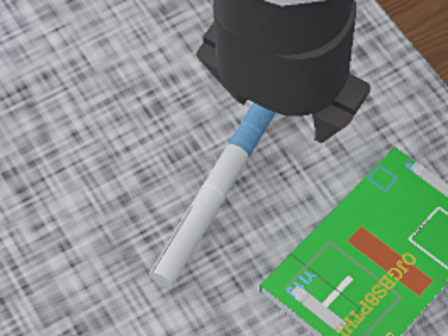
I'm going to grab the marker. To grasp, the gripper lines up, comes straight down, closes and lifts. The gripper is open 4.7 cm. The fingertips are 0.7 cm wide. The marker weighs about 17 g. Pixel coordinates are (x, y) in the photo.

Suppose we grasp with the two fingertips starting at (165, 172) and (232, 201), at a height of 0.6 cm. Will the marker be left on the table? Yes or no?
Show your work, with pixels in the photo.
Way in: clear.
The fingers overlap it by 1.0 cm from their tips.
Width at the pads: 1.5 cm
Once gripped, the pads press on it head-on.
Weight: about 17 g
Center of mass: (215, 188), 0.2 cm horizontally from the middle of where it's gripped
The pads can hold that.
Answer: No
